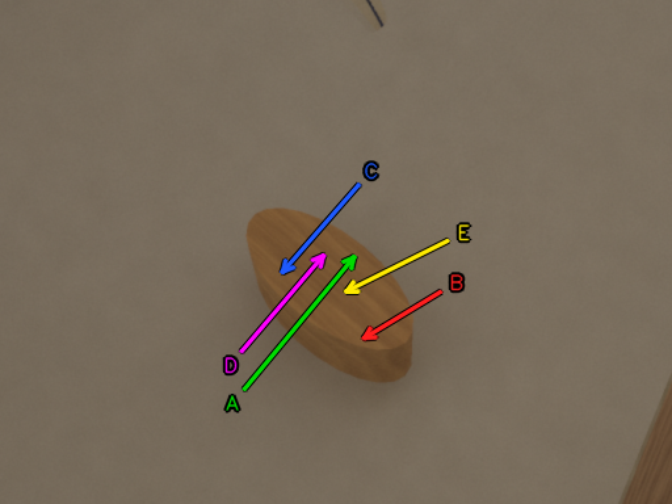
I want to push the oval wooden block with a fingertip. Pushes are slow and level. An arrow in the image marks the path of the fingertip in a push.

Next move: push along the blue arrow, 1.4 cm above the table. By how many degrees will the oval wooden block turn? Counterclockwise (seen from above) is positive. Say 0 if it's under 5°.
26
